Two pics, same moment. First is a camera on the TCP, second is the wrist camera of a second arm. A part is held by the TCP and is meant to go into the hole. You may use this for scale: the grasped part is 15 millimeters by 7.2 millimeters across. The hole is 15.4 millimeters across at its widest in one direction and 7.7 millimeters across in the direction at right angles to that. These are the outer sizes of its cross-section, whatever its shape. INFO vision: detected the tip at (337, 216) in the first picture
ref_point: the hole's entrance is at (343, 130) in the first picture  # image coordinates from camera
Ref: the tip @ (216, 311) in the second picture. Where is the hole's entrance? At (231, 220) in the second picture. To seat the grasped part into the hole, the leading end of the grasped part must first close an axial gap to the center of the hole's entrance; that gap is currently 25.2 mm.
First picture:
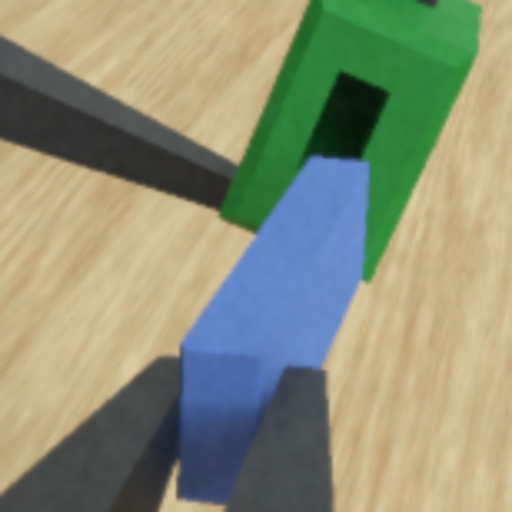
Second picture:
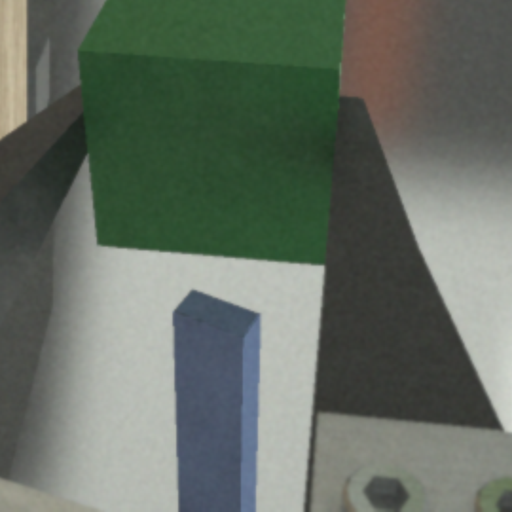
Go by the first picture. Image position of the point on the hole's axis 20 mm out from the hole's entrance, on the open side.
(328, 171)
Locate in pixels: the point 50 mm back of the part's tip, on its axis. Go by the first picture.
(254, 363)
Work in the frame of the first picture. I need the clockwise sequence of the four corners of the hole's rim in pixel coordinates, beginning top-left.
(339, 69), (391, 92), (346, 190), (296, 168)
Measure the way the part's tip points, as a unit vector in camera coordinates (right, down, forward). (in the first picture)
[0.15, -0.32, 0.94]
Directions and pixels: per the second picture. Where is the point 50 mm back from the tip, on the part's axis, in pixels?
(217, 492)
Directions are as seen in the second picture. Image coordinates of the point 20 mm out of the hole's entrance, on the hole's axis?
(231, 305)
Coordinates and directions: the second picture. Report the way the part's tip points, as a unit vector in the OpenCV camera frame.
[0.03, -0.89, -0.45]
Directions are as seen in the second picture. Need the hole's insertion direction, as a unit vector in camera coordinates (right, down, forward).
[0.02, -0.86, -0.51]
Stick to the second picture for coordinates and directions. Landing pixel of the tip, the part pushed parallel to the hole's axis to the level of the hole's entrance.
(215, 206)
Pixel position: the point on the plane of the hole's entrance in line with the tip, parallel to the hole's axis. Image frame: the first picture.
(355, 161)
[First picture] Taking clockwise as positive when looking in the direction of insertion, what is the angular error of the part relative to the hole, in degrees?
-20°
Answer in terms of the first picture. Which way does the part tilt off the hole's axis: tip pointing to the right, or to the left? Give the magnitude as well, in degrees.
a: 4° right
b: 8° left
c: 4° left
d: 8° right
a
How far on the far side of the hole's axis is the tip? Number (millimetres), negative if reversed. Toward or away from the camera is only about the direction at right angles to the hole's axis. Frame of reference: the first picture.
3.6
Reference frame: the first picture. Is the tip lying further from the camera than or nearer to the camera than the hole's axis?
Further
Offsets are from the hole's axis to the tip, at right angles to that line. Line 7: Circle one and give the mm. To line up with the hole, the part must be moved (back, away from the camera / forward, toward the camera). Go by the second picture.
Forward, toward the camera, 3.7 mm
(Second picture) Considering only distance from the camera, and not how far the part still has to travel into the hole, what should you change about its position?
Move it closer to the camera
